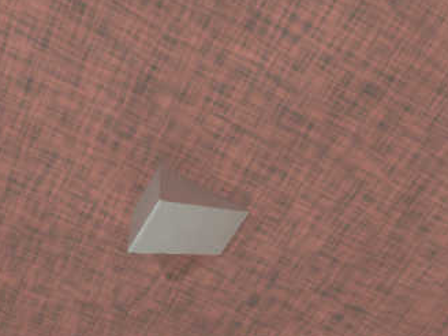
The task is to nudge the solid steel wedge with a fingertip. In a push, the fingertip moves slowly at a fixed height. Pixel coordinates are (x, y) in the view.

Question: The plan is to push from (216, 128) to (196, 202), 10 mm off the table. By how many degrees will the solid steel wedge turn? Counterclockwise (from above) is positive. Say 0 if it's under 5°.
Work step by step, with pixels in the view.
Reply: In the view, it goes mostly down.
The center of mass is at (178, 215). Projected to the push's height, it's at (178, 210).
The push's line passes right of the center of mass.
Pushing down, right of the center of mass, turns it clockwise.
Answer: -7
